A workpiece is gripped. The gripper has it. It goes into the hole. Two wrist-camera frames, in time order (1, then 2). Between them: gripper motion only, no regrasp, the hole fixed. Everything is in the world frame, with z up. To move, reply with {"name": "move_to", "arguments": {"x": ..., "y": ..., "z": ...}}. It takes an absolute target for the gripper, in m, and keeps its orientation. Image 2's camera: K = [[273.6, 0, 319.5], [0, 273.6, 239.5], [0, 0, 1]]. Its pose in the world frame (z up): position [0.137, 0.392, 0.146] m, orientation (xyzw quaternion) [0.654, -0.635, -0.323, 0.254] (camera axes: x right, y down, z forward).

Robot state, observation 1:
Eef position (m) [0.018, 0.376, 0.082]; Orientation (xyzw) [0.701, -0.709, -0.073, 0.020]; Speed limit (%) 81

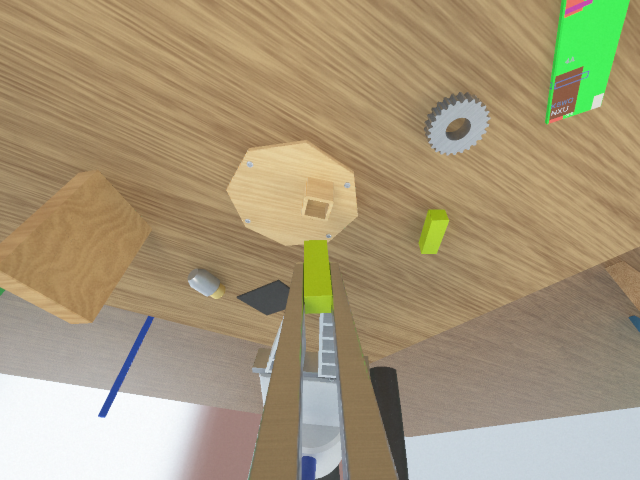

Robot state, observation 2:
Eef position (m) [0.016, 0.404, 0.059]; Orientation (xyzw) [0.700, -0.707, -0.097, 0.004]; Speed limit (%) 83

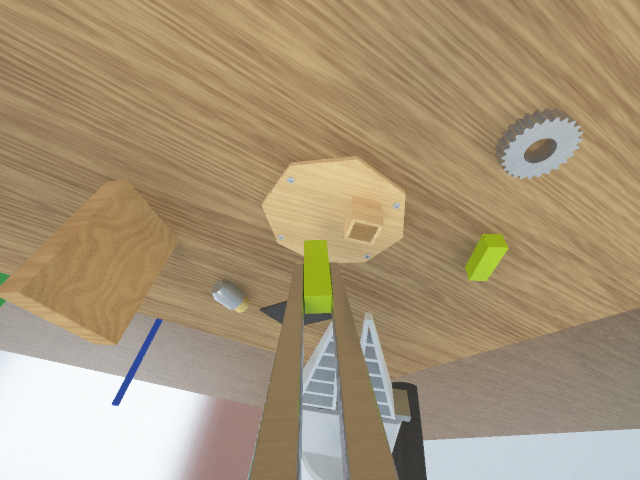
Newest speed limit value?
83%

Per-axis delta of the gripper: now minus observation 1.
[-0.002, 0.028, -0.023]

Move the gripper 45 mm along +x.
{"name": "move_to", "arguments": {"x": 0.061, "y": 0.404, "z": 0.059}}
